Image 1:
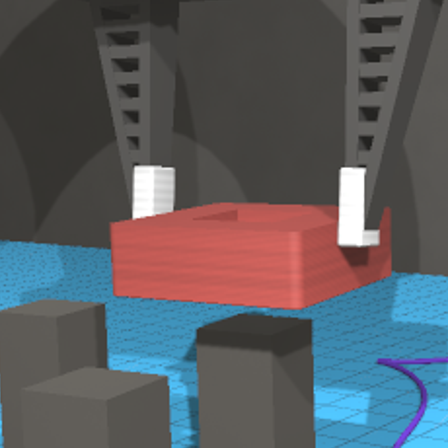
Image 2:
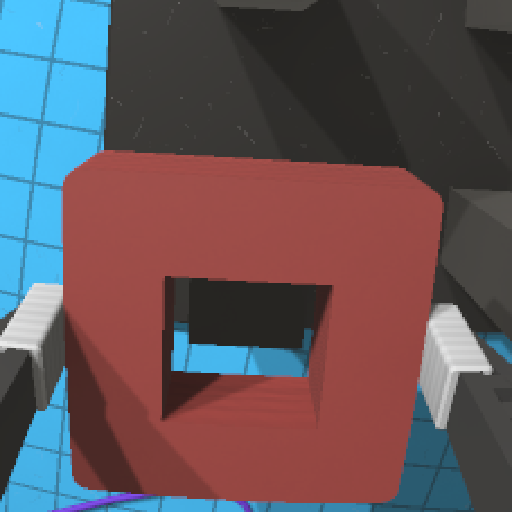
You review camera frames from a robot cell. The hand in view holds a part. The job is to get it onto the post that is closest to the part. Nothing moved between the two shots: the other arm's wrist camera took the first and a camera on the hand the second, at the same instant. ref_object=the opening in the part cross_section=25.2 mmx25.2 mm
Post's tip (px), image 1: (254, 323)
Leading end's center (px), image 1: (256, 285)
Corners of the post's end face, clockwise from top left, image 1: (195, 328), (239, 313), (312, 319), (271, 335)
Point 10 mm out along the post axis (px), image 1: (253, 287)
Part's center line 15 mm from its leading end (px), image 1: (254, 229)
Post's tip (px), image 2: (248, 293)
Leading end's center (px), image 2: (244, 312)
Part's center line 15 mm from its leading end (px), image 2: (244, 347)
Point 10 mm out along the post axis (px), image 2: (249, 312)
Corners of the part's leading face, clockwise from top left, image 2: (90, 149), (414, 168), (377, 446), (93, 432)
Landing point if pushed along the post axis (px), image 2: (243, 292)
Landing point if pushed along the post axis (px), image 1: (257, 324)

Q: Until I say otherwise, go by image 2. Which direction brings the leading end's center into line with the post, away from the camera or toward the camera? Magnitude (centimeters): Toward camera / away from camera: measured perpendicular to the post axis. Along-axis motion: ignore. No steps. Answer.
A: 0.0 cm

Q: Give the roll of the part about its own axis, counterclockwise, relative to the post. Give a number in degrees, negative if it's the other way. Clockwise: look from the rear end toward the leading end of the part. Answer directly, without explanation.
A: 0

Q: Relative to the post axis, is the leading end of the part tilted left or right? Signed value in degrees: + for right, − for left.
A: 0
